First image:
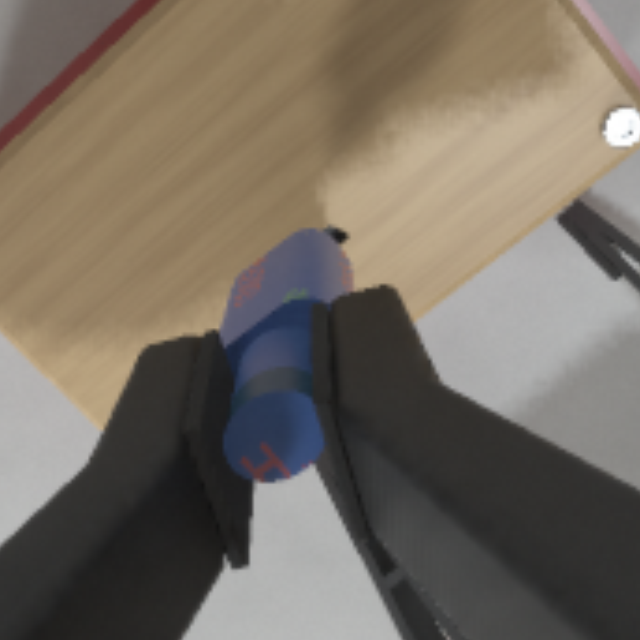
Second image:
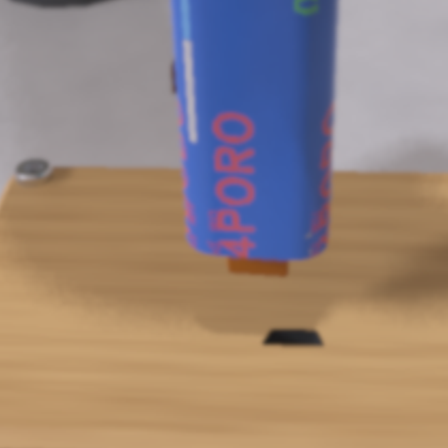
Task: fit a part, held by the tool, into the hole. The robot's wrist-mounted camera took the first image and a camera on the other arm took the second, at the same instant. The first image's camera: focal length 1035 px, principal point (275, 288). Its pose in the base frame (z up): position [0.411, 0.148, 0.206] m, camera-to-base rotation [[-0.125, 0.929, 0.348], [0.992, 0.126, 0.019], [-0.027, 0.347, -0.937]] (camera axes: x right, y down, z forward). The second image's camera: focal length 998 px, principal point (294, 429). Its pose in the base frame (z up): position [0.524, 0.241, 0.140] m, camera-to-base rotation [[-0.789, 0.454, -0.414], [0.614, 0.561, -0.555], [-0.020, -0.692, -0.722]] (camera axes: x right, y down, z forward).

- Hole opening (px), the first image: (322, 245)
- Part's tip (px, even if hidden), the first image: (292, 274)
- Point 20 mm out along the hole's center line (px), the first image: (325, 289)
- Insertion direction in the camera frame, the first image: [0.03, -0.35, 0.94]
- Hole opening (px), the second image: (293, 337)
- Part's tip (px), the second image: (259, 268)
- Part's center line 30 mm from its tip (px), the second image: (256, 41)
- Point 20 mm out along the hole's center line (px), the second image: (290, 213)
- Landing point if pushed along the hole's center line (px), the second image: (262, 326)
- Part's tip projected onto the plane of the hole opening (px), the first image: (293, 253)
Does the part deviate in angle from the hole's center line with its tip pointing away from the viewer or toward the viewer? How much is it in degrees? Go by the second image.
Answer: Toward, 3°
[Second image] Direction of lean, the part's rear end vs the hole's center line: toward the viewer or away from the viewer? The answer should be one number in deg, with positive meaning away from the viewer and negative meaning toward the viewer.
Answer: 3
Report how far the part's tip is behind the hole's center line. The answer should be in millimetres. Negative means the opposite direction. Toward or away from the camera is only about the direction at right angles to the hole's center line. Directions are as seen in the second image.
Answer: 2.5
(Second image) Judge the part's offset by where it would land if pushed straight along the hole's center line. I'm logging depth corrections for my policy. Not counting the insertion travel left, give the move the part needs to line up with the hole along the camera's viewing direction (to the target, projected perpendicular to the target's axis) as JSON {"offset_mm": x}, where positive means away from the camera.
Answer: {"offset_mm": -2.5}
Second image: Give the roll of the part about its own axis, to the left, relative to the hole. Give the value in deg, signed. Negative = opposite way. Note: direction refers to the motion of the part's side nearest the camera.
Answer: 2
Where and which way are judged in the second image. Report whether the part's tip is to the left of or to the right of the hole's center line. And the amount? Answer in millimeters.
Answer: Left, 4.2 mm
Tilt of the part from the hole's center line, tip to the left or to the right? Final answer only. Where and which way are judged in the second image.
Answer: Left
